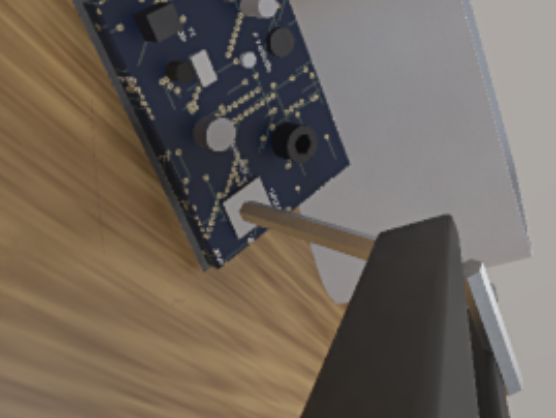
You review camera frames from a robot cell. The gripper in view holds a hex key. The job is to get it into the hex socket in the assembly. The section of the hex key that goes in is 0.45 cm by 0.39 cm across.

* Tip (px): (247,210)
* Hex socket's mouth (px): (302,144)
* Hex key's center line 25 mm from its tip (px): (322,233)
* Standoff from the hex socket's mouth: 8.4 mm
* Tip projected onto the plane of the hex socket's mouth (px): (224,202)
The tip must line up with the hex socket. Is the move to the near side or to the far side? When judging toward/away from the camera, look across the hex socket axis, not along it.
Far side
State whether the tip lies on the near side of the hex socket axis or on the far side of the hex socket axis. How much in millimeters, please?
15.5 mm to the near side
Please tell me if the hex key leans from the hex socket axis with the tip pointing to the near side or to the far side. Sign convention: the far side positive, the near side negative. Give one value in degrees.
2
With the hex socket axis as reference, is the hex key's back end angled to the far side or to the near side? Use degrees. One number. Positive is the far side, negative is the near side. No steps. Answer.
-2
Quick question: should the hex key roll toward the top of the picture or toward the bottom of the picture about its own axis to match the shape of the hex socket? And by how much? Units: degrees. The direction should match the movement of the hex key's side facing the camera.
Hard to tell from this view: probably between 23 degrees up and 10 degrees down. A closer look or another angle would help.
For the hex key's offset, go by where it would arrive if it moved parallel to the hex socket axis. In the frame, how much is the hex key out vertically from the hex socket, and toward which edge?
16.8 mm, toward the bottom edge
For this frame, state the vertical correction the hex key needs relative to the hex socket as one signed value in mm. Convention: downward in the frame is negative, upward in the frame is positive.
+16.8 mm
